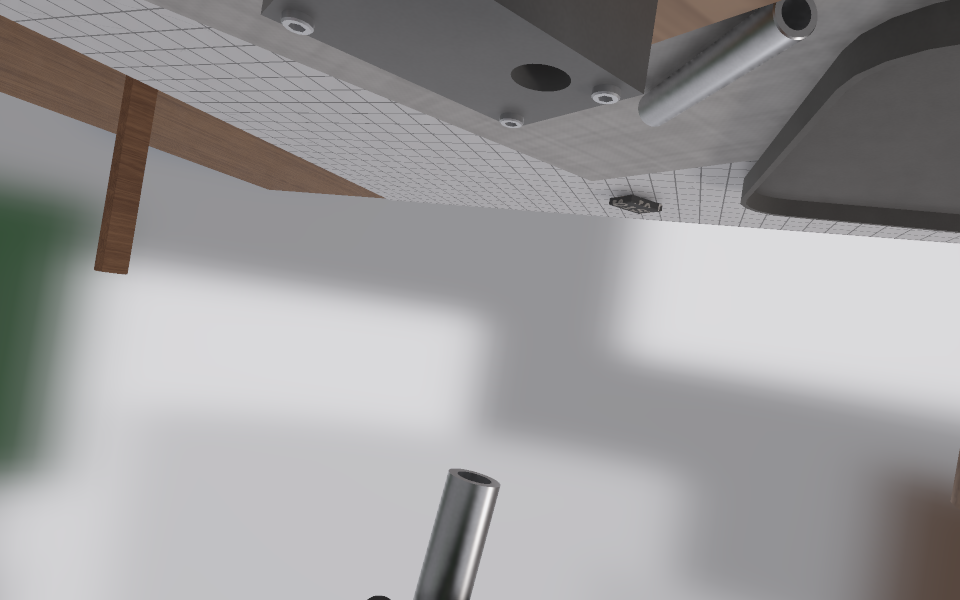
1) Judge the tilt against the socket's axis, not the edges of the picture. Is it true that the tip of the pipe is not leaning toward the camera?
Yes
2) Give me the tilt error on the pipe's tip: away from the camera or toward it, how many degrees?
Away from the camera, 4°
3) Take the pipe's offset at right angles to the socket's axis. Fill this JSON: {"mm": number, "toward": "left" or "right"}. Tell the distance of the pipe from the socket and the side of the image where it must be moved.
{"mm": 1.1, "toward": "right"}
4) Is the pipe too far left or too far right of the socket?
left
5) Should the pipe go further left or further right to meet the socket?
right
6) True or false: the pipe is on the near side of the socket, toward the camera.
False
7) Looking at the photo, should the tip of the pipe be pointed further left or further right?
It should be pointed further left.
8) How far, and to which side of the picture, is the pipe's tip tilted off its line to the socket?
7° to the right
